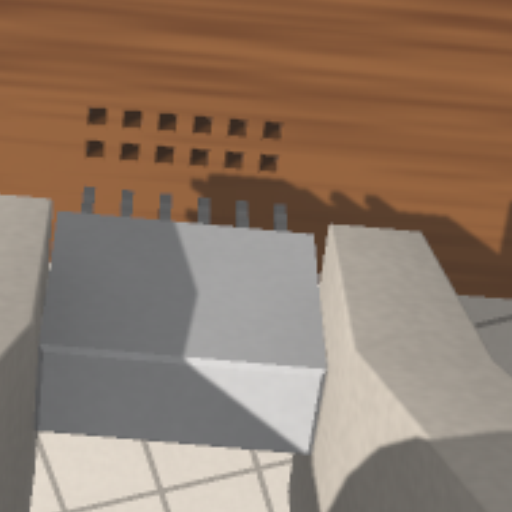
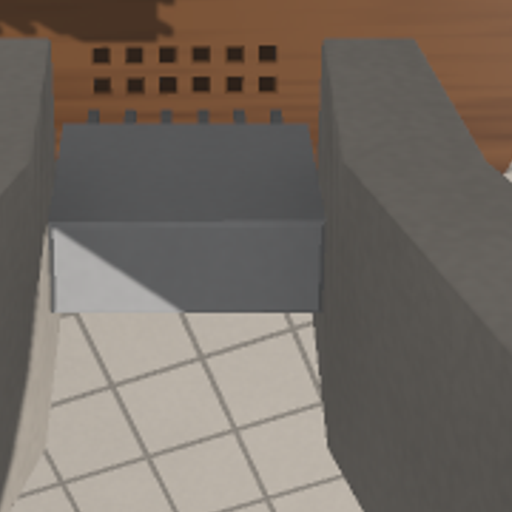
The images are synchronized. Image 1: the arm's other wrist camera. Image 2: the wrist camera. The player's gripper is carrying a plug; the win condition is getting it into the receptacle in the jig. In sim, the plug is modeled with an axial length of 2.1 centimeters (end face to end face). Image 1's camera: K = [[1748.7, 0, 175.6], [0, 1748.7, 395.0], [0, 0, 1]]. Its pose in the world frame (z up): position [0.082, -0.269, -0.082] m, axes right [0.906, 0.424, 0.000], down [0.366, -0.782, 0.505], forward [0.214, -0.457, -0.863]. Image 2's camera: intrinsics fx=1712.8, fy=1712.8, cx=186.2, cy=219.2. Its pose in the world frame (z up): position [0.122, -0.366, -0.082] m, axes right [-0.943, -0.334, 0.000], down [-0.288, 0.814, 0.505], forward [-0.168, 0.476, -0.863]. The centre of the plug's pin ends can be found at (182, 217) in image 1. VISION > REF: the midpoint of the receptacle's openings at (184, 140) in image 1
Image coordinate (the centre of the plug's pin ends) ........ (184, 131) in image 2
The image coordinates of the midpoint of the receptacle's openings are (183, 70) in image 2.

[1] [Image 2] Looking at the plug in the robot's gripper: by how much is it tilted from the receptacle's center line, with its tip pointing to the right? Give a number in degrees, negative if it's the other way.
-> 0
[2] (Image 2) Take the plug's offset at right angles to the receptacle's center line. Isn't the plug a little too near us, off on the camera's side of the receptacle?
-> Yes
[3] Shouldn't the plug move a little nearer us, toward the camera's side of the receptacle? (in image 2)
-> No
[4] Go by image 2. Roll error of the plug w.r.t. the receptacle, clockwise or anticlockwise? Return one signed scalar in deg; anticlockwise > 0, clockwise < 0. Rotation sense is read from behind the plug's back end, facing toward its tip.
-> -1
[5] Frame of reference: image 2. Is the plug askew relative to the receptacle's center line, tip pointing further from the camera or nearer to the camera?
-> Further
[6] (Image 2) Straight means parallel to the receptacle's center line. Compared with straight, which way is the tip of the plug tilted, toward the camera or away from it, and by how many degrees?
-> Away from the camera, 5°
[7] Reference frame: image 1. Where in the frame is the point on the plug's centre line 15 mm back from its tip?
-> (179, 340)
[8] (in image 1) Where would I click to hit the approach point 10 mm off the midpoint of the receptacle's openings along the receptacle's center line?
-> (184, 196)
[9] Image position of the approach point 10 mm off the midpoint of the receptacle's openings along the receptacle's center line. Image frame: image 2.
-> (183, 130)
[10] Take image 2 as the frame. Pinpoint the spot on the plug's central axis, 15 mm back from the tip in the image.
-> (186, 223)
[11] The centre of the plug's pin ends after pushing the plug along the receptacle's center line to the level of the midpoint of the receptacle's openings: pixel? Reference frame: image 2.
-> (185, 61)
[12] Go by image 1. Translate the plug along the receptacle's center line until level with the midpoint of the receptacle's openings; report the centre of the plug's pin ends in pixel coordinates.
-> (182, 150)
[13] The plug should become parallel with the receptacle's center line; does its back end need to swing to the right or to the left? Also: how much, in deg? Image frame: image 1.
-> Right, 1°
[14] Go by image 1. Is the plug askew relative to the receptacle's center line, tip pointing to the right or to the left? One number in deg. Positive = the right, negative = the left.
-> +1
